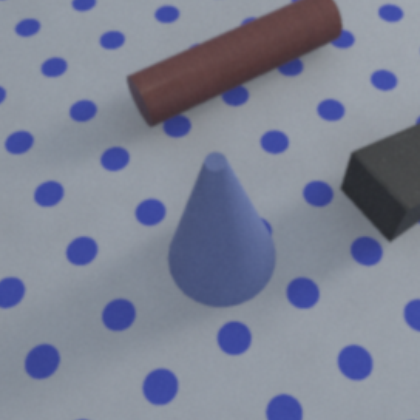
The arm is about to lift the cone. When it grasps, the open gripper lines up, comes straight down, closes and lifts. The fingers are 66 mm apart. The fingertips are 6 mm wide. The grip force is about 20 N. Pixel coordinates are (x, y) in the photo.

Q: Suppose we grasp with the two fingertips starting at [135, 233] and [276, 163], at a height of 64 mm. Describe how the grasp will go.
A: It's held firmly, and lifts cleanly.
